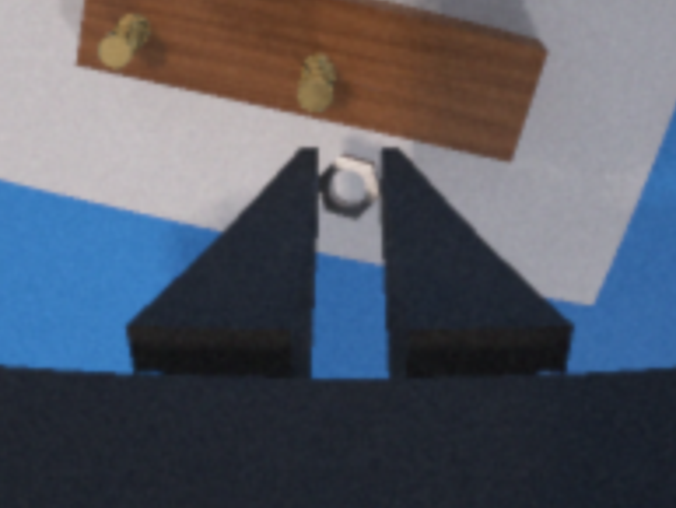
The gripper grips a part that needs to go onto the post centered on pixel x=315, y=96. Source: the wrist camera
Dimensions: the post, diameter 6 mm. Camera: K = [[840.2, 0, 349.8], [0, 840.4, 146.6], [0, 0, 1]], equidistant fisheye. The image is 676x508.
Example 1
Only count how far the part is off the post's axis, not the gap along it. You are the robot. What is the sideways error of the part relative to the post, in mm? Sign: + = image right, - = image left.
+6.9 mm
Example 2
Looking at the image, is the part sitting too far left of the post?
No
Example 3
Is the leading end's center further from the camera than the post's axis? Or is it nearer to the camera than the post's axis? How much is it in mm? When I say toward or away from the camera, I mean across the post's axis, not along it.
14.5 mm further
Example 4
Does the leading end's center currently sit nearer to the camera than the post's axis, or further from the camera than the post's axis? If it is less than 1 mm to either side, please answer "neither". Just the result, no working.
Further
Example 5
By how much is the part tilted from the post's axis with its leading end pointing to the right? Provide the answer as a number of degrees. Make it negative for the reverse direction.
8.8
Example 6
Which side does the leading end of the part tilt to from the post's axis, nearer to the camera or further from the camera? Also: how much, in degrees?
Can't tell exactly from this view: somewhere between 6.0° further and 35.0° further. A closer look or another angle would help.
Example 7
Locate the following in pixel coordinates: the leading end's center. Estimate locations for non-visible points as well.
(352, 183)
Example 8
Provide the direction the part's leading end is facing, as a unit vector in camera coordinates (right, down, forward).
[0.14, -0.11, 0.98]
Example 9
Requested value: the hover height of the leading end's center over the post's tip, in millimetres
2.9
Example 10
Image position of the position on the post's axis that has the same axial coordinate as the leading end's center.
(314, 102)
